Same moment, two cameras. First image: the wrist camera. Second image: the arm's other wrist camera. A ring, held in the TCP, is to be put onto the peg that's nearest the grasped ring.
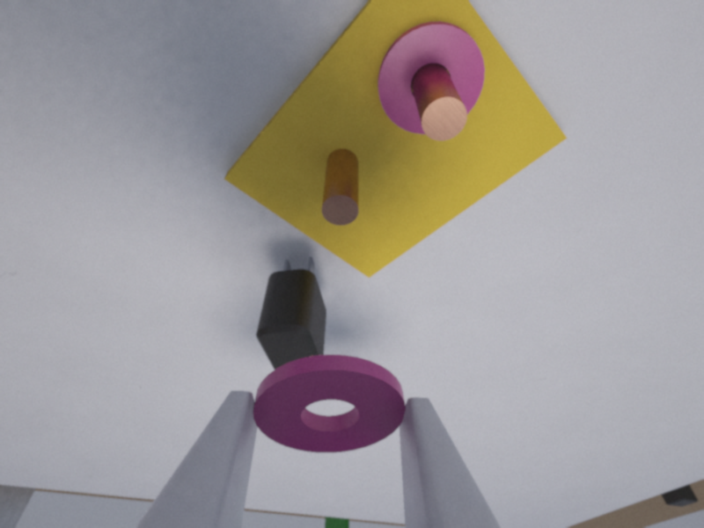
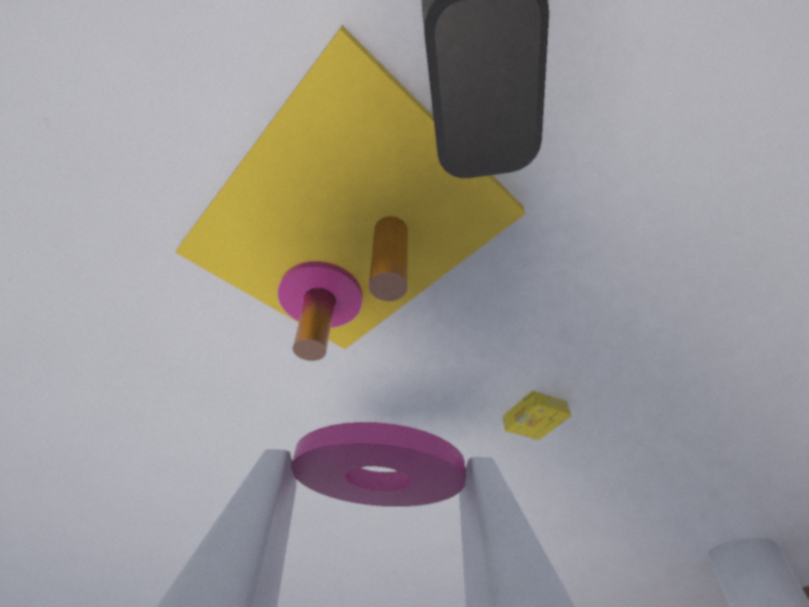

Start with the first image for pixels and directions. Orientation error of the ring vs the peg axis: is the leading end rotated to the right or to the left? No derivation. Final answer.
left
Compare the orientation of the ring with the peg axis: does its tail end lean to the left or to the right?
right
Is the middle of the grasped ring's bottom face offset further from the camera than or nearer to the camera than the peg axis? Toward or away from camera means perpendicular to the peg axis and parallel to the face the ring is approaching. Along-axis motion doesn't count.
further
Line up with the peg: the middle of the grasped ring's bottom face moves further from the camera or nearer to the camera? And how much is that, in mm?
nearer, 9 mm
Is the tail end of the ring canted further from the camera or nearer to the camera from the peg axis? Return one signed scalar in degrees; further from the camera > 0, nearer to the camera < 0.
-6
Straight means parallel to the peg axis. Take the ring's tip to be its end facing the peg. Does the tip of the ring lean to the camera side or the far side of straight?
It leans to the far side, by 6°.
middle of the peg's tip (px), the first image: (340, 210)
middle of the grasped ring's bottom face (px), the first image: (330, 400)
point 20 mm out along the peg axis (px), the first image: (338, 249)
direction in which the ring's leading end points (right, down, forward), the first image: [-0.05, -0.62, 0.78]
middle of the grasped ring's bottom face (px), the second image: (380, 459)
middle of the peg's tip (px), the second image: (388, 287)
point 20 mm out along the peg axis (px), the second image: (385, 332)
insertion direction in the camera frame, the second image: [0.01, -0.69, 0.72]
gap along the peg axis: 65 mm
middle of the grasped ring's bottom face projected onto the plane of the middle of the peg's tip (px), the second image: (389, 265)
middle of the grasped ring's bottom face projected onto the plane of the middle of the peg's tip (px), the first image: (338, 231)
